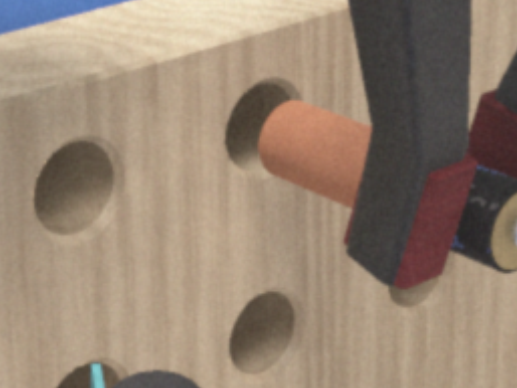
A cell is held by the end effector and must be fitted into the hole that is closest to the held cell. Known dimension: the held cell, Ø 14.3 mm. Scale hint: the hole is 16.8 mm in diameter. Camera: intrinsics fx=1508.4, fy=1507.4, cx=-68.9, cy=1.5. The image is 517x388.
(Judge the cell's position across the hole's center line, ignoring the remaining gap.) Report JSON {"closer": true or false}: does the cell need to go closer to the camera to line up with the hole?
{"closer": true}
